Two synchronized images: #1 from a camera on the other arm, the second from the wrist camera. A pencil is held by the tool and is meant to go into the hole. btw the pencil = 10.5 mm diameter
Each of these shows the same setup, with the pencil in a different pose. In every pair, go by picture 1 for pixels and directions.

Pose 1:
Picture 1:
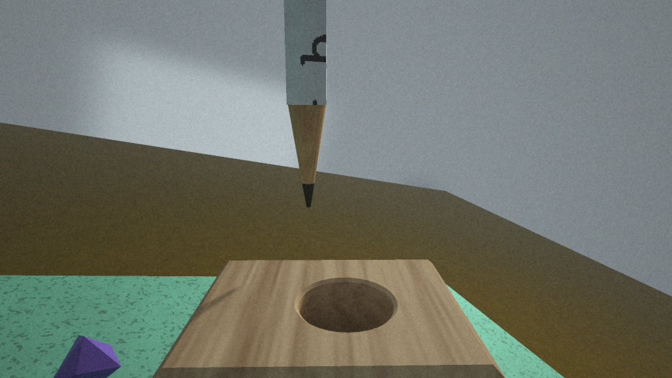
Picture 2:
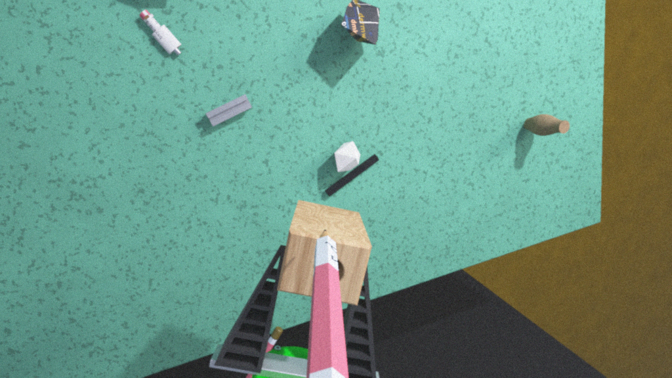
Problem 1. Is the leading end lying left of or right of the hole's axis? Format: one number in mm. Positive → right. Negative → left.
-8
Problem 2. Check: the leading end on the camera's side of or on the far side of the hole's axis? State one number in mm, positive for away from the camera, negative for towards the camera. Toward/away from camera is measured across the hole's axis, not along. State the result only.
28
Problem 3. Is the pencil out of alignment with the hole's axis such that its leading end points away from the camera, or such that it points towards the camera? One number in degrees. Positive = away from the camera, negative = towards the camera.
0
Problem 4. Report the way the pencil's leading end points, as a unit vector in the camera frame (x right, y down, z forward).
[0.00, 0.97, 0.23]

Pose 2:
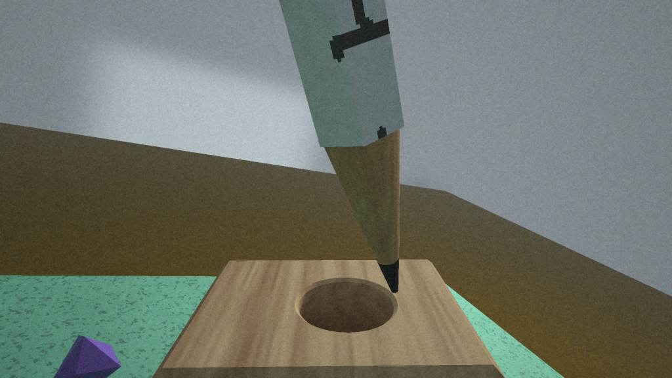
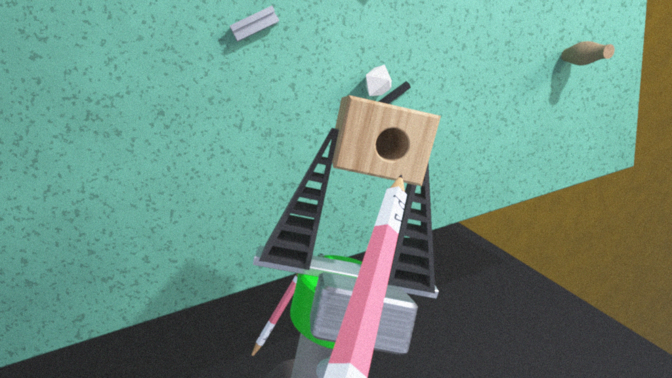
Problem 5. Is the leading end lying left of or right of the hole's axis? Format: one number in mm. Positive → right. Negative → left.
8
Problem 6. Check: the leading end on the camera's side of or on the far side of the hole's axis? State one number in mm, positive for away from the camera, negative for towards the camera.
-13
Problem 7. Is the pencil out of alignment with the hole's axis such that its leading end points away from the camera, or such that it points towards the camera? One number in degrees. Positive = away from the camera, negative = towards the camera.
17
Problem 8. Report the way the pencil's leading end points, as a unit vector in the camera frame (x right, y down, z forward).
[0.23, 0.85, 0.47]

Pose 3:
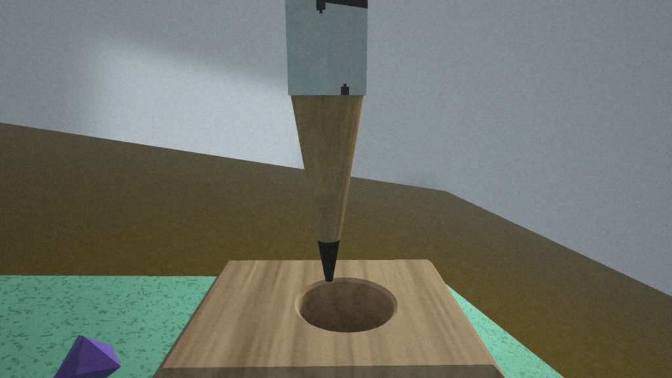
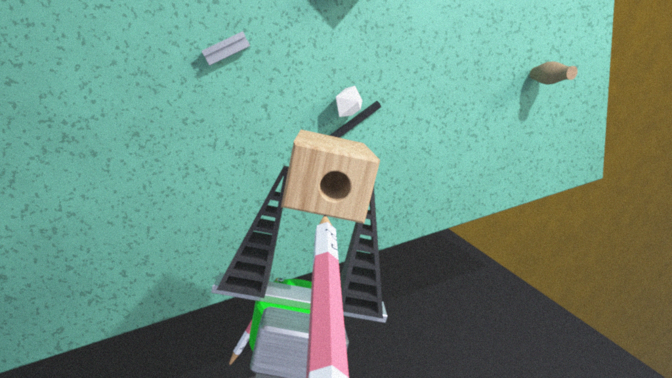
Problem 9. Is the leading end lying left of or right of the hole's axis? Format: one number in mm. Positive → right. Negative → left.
-3
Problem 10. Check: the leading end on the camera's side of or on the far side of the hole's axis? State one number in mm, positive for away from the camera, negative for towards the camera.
-15
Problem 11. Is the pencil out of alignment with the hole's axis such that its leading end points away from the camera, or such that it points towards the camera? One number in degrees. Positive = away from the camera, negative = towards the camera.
1
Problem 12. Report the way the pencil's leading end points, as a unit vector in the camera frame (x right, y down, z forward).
[0.00, 0.97, 0.24]

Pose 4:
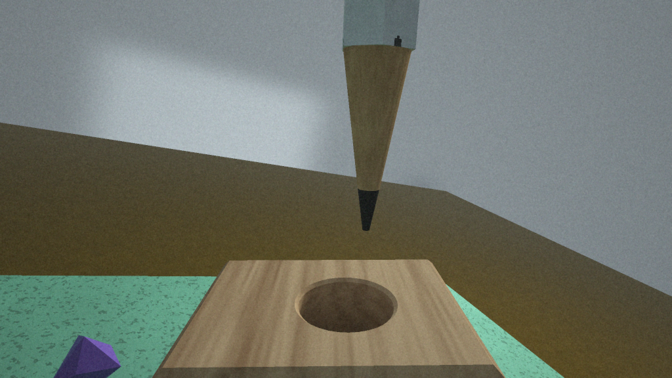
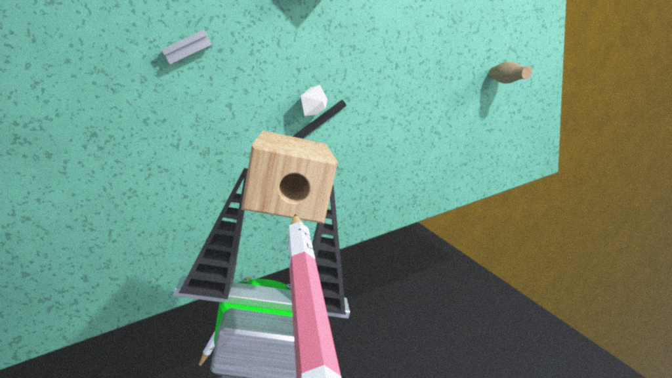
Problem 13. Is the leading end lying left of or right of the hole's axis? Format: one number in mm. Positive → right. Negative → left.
3
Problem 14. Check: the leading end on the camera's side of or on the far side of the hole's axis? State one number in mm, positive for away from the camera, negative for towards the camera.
-10
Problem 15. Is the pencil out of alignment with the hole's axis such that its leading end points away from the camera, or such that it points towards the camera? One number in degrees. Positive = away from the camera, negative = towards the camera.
0
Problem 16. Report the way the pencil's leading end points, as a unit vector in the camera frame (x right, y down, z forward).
[-0.04, 0.97, 0.23]

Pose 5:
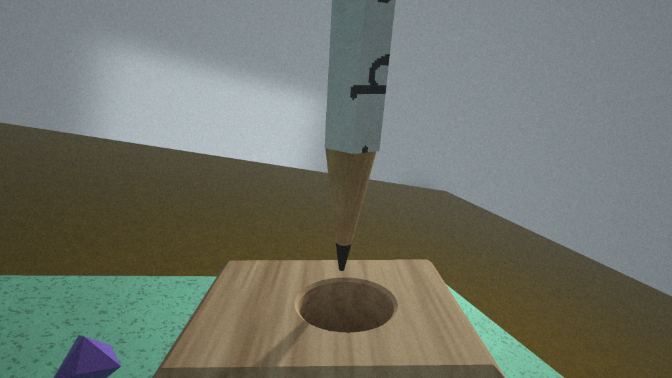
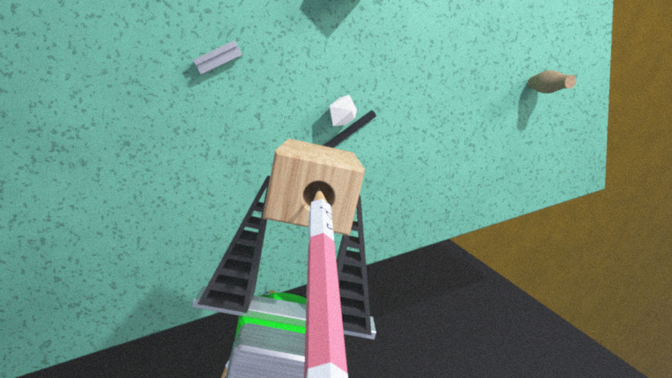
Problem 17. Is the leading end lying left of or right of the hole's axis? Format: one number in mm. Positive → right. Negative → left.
-1
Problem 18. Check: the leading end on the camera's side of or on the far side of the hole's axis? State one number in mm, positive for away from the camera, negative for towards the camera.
5
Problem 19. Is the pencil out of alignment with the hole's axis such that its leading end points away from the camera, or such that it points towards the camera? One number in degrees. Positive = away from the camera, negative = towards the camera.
8
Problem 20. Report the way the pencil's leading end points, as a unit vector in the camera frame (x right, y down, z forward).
[-0.06, 0.93, 0.37]

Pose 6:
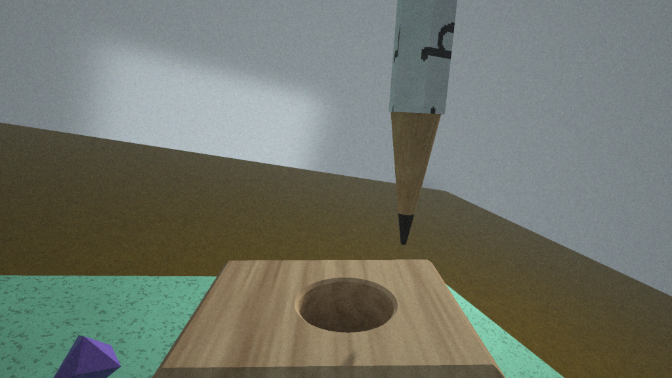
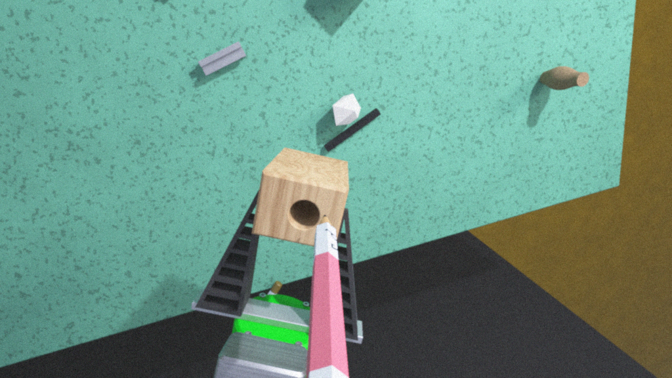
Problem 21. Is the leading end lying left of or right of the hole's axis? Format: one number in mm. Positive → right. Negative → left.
11
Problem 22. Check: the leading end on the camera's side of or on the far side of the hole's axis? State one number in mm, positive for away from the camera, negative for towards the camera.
7
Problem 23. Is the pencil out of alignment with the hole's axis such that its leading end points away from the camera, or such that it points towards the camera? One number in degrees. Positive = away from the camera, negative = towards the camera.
-2
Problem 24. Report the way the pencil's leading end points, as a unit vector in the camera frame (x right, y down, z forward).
[-0.05, 0.98, 0.20]
